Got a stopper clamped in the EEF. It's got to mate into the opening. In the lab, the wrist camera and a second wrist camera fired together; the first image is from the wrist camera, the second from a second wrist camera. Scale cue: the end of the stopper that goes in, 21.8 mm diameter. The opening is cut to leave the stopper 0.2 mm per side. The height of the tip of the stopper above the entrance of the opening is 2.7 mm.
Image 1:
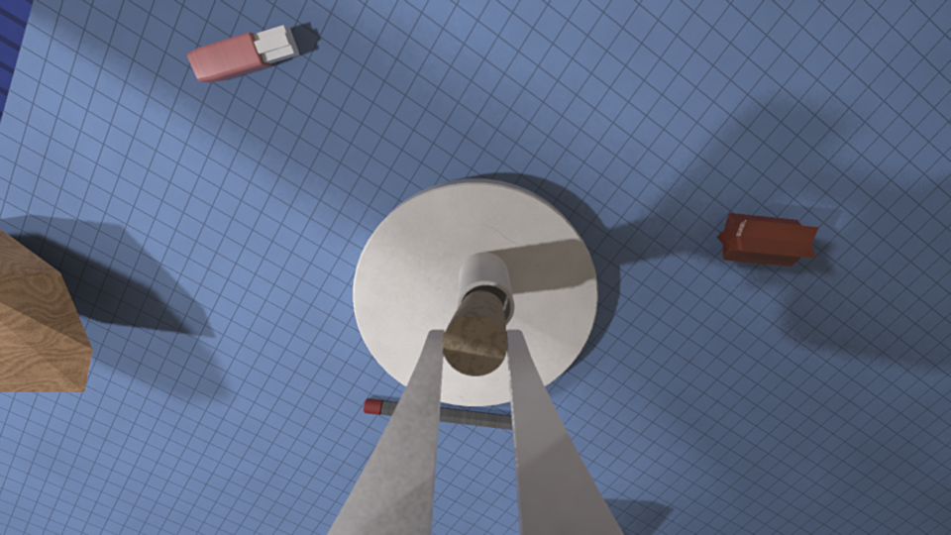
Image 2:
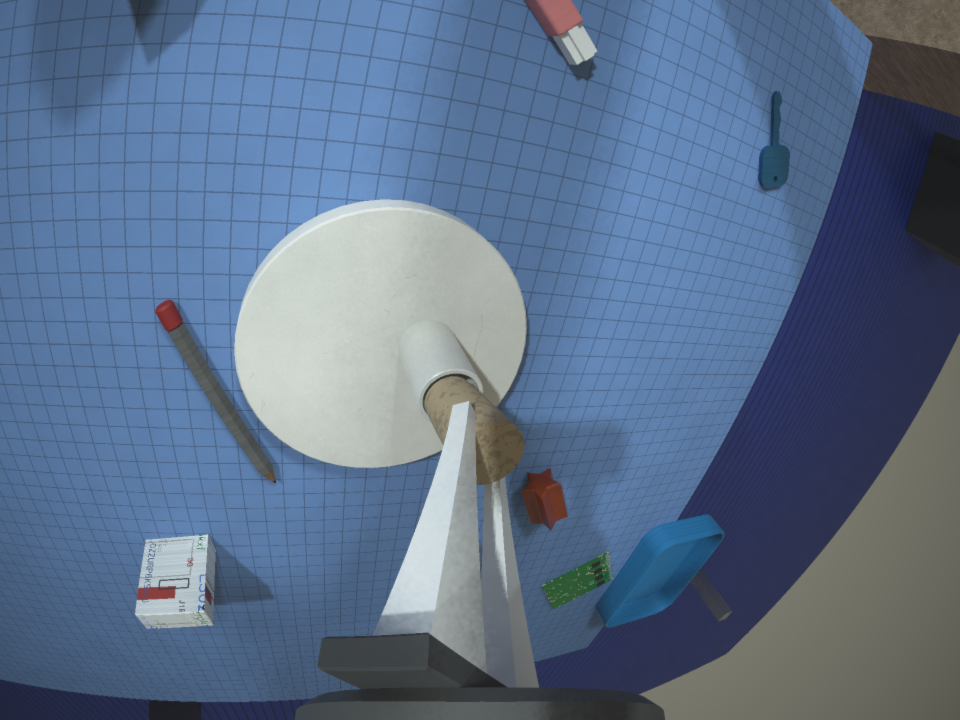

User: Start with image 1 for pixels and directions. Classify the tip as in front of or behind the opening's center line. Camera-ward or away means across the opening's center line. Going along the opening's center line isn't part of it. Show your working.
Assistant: Image 1: tip at (481, 312), opening at (485, 308)
Image 2: tip at (449, 400), opening at (451, 398)
Let g be the gap along the axis, d the offset away from image 1's camera, and s the offset to the right in image 1
s ≈ -1.8 mm
In image 1 it looks 1.8 mm out along the axis: 0.43 g + 0.9 d + 0.01 s = 1.8
In image 2 it looks 0.4 mm out along the axis: 0.64 g + 0.07 d + 0.77 s = 0.4
Solving: g = 2.7 mm, d = 0.7 mm
Answer: behind
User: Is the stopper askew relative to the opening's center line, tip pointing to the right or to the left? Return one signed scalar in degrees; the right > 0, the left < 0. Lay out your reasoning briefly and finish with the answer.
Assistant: Tip at (481, 312)
30 mm back along its center line: (475, 338)
If it were straight, that would be at (482, 348)
The difference has a component of 6.4 px to the left
At about 2.72 px/mm, that's 6.4 / 2.72 = 2.4 mm
Its rear end leans asin(2.4 / 30) = 5° that way, so its tip points to the right
Answer: 5
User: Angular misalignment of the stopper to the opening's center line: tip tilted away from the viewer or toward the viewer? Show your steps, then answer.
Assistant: If it were straight, the stopper would be seen about 26° from end-on
It's seen about 19° from end-on
Its rear end leans 26 - 19 = 7° toward the viewer, so its tip points away from the viewer
Answer: away
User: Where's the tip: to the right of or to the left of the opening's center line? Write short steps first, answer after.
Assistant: Tip at (481, 312), opening at (485, 308)
Gap along the axis ≈ 2.7 mm
Pushed straight in, it lands at (481, 309)
Its miss has a component of 4.0 px to the left
Scale that way ≈ 2.28 px/mm
Offset = 4.0 / 2.28 = 1.8 mm
Answer: left
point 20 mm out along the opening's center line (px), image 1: (486, 329)
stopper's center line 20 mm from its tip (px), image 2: (470, 427)
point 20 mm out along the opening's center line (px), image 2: (466, 431)
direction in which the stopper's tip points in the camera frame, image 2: [-0.40, -0.39, 0.83]
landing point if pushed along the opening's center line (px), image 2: (447, 396)
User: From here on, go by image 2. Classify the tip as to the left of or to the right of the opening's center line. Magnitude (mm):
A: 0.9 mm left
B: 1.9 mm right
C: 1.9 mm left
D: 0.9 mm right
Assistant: A
